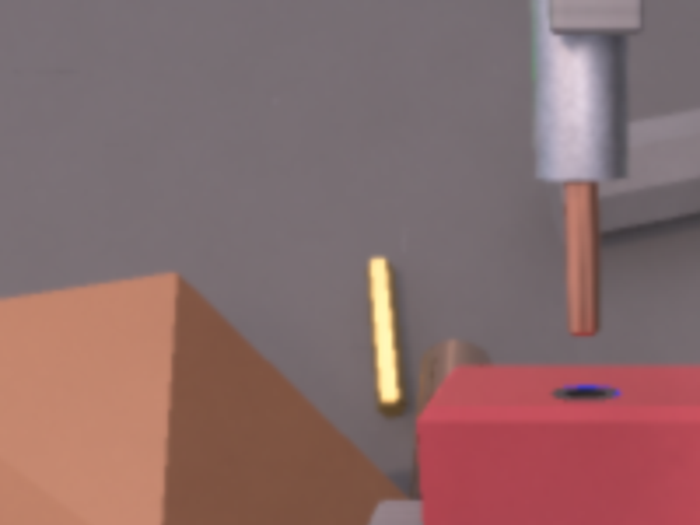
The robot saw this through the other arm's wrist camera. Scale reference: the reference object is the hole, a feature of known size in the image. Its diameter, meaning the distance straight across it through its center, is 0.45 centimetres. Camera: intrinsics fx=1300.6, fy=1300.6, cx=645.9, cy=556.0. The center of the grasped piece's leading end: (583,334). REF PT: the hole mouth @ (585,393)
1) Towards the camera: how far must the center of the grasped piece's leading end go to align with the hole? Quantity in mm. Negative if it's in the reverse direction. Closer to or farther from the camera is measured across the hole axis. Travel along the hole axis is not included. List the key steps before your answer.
Tip at (583,334), hole at (585,393)
Gap along the axis ≈ 4.2 mm
Pushed straight in, it lands at (584,369)
Its miss has a component of 24.2 px farther from the camera
Scale that way ≈ 1.82 px/mm
Offset = 24.2 / 1.82 = 13.3 mm
Answer: +13.3
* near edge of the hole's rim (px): (585,398)
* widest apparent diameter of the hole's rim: 41 px
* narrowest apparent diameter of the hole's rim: 9 px
